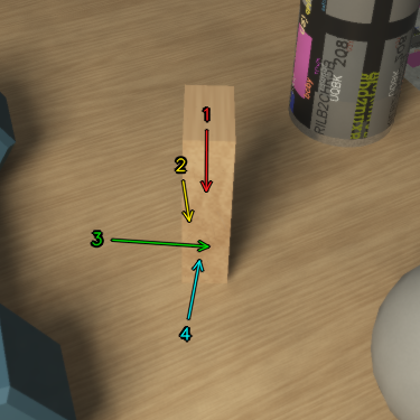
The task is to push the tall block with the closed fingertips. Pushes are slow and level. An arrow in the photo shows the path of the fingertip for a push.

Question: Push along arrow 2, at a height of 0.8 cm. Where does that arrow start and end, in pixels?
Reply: From (183, 180) to (189, 220)

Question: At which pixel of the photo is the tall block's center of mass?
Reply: (206, 188)

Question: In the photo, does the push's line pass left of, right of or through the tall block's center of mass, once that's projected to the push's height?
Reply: Left of it

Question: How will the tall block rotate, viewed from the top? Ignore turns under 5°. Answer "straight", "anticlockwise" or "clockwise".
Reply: anticlockwise
